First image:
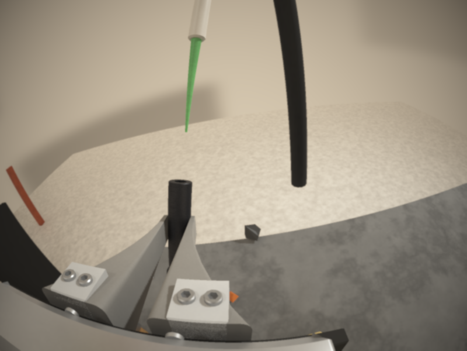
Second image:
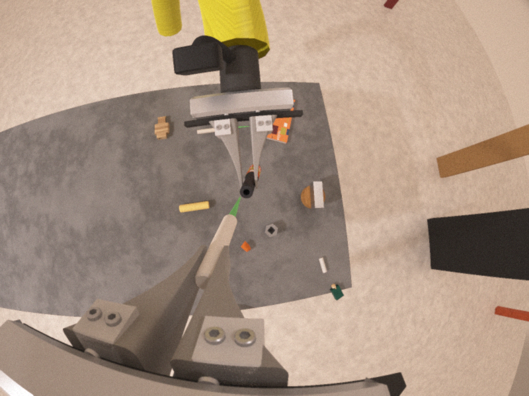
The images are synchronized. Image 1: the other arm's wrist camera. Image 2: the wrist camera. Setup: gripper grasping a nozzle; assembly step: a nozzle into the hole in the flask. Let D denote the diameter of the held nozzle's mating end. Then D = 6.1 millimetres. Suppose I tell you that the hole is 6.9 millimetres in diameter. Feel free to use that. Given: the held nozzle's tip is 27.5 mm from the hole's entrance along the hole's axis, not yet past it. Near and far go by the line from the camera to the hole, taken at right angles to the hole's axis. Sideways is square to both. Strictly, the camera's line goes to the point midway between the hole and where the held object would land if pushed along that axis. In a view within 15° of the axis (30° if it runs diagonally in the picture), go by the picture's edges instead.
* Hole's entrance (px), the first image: (180, 181)
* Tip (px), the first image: (186, 132)
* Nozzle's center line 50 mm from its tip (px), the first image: (195, 46)
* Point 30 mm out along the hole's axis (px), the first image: (183, 127)
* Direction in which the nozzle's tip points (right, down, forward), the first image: [-0.08, 0.99, 0.14]
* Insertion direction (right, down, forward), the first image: [-0.08, 0.99, 0.14]
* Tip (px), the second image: (240, 197)
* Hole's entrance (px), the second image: (246, 192)
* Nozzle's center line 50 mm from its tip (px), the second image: (231, 218)
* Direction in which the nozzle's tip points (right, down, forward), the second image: [0.04, -0.31, 0.95]
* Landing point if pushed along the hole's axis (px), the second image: (243, 189)
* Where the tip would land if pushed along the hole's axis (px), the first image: (183, 182)

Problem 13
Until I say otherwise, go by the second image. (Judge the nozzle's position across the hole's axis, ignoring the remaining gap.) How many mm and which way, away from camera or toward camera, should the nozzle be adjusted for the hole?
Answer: 1.9 mm away from the camera.

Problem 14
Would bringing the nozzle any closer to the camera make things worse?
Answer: Yes

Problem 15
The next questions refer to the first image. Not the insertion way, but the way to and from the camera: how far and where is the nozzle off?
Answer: 3.8 mm too close to the camera

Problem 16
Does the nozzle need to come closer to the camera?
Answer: No.
